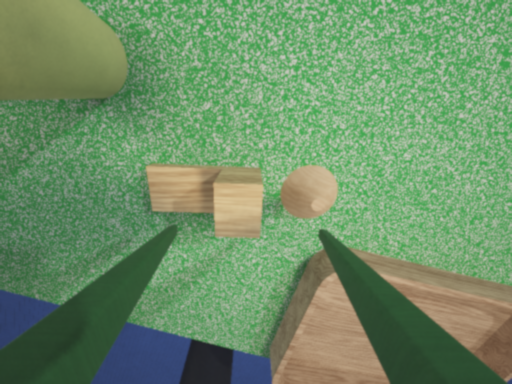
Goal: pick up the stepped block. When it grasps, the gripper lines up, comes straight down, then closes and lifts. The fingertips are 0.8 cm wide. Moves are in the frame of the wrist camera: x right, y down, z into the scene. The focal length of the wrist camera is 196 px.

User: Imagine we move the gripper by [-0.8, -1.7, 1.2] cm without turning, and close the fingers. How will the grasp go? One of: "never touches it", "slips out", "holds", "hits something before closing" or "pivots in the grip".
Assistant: holds

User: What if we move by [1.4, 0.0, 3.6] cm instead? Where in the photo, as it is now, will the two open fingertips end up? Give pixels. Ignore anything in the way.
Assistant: [209, 221] and [321, 224]

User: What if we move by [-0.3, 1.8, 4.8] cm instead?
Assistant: [195, 238] and [299, 241]

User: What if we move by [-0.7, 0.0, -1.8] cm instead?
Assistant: [153, 234] and [316, 238]

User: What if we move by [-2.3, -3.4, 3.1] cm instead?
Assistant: [164, 182] and [280, 186]

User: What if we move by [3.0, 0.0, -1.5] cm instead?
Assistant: [216, 233] and [373, 237]

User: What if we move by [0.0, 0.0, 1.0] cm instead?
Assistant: [182, 226] and [314, 230]
